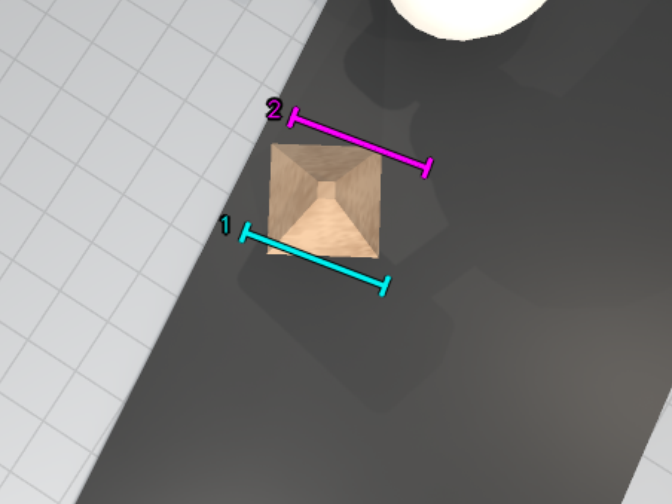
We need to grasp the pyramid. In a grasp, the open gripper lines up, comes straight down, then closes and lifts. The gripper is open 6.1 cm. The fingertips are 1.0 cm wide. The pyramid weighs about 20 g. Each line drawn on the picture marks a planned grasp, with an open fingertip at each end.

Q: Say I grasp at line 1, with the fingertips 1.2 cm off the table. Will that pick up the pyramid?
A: No
